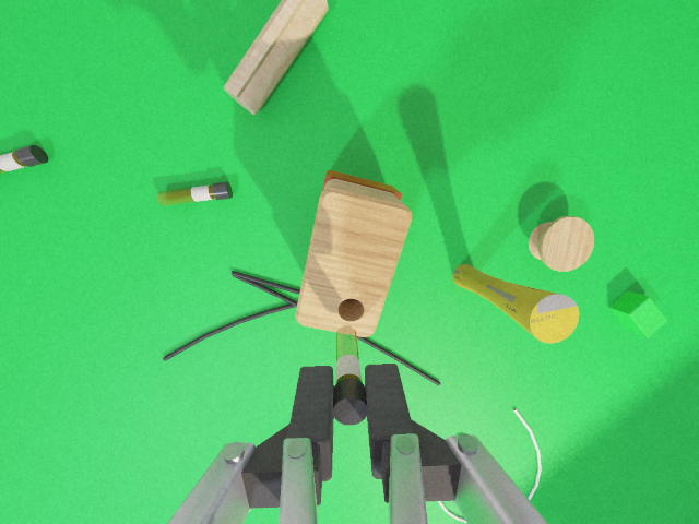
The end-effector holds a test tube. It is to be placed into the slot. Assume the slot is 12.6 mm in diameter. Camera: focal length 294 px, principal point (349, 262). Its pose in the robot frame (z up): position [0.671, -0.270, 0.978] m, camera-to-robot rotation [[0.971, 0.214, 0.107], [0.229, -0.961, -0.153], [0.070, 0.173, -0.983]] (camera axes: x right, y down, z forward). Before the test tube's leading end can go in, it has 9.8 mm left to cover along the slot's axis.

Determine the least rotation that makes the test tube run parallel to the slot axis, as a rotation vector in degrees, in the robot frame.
[3, 0, 0]
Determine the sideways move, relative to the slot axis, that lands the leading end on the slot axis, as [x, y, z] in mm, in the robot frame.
[0.7, 6.6, 1.4]
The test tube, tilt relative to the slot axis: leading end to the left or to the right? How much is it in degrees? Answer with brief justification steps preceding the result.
Leading end at (346, 333)
30 mm back along its center line: (348, 379)
If it were straight, that would be at (347, 383)
The difference has a component of 1.5 px to the right
At about 2.78 px/mm, that's 1.5 / 2.78 = 0.5 mm
Its back end leans asin(0.5 / 30) = 1° that way, so its leading end points to the left
Answer: Left, 1 degree
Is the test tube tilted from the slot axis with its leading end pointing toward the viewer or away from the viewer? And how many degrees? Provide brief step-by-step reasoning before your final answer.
Leading end at (346, 333)
30 mm back along its center line: (348, 379)
If it were straight, that would be at (347, 383)
The difference has a component of 3.4 px toward the viewer
At about 2.17 px/mm, that's 3.4 / 2.17 = 1.6 mm
Its back end leans asin(1.6 / 30) = 3° that way, so its leading end points away from the viewer
Answer: Away, 3 degrees
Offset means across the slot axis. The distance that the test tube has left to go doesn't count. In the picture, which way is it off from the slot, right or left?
left
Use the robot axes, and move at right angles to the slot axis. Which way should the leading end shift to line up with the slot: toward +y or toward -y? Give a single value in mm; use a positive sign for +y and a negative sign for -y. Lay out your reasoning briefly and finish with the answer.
Move to the right ≈ 2.5 mm, along [0.96, 0.26, 0.05]
Move away from the viewer ≈ -6.4 mm, along [0.27, -0.94, -0.20]
y: 2.5 × 0.26 + -6.4 × -0.94 = 6.7 mm
Answer: 6.7
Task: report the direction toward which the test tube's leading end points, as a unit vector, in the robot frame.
[0.00, 0.15, -0.99]
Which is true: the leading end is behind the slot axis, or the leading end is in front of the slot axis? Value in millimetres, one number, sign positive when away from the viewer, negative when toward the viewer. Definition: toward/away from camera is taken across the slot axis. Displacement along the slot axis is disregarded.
6.4
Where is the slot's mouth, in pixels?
(351, 310)
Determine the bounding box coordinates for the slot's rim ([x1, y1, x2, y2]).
[338, 298, 364, 321]
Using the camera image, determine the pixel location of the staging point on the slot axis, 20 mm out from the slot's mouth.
(352, 335)
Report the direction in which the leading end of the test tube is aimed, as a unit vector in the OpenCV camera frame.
[-0.04, -0.32, 0.95]
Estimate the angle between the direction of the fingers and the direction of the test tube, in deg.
3 degrees
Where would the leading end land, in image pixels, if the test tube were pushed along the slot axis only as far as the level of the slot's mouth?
(346, 321)
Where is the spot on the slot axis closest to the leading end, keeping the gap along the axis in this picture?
(351, 321)
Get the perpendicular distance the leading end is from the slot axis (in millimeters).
6.8 mm
